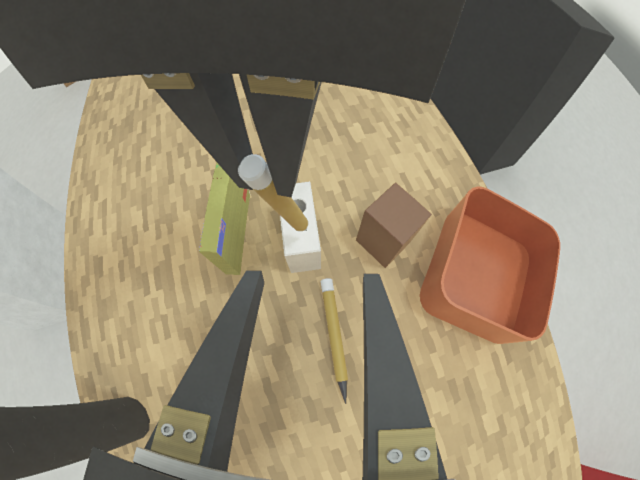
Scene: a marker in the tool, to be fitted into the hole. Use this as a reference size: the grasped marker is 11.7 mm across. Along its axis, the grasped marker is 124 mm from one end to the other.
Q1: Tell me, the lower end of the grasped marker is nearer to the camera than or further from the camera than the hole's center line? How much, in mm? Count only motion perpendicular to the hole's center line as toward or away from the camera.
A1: Nearer, 32.8 mm
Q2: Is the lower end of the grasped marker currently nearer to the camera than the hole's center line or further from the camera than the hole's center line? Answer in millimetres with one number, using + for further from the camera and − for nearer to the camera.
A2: -32.8
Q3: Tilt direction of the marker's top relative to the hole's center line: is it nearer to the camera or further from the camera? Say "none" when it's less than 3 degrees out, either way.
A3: Nearer
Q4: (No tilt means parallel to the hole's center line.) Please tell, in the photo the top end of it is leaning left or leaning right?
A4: left
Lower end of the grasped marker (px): (306,230)
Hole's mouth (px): (297,206)
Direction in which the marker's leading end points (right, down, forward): [0.13, 0.17, 0.98]
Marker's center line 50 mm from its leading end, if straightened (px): (302,200)
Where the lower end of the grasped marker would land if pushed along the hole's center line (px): (307,239)
